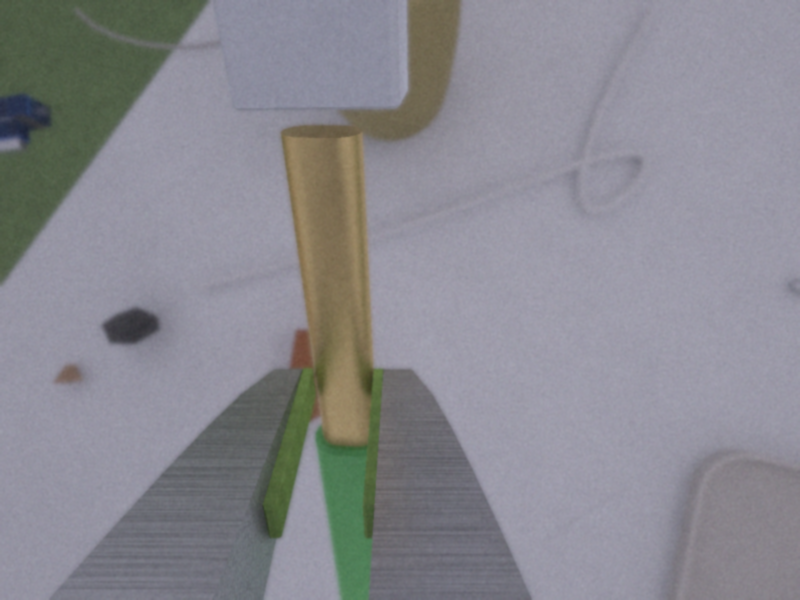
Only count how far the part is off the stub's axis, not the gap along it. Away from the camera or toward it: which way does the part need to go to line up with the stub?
toward
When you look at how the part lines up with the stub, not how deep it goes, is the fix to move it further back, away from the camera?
No
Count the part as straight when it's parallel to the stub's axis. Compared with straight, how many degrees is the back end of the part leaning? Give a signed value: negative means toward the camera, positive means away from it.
+3°
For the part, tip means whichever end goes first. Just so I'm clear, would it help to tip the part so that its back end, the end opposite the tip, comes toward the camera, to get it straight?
Yes
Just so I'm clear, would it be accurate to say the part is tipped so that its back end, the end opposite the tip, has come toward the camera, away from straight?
No
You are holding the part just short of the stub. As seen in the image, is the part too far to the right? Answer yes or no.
Yes
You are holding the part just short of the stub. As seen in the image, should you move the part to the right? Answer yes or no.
No
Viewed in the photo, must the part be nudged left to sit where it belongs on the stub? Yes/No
Yes
